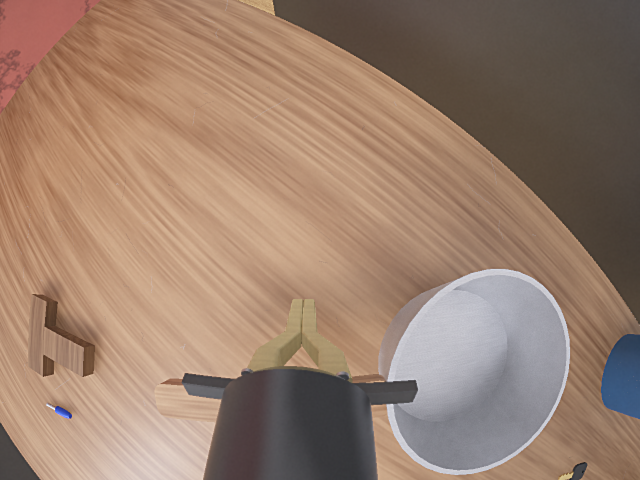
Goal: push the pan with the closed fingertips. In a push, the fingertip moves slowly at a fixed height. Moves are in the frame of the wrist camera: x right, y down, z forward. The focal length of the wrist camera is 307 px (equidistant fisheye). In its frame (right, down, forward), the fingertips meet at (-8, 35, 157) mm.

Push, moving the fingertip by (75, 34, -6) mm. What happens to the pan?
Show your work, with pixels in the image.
The push goes from (303, 307) to (440, 365).
In the image, it goes mostly right.
The center of mass is at (452, 367). Projected to the push's height, it's at (477, 381).
The push's line passes through the center of mass.
Pushing right, through the center of mass, slides it with almost no turn.
Answer: It slides along with almost no turn.

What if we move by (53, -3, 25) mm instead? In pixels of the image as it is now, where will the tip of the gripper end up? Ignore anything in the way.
(392, 292)

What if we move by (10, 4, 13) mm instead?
(322, 309)

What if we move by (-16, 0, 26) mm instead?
(280, 298)

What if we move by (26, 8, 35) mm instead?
(348, 307)

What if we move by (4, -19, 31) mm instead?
(313, 266)

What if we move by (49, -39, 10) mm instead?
(392, 233)

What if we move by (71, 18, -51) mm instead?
(473, 371)
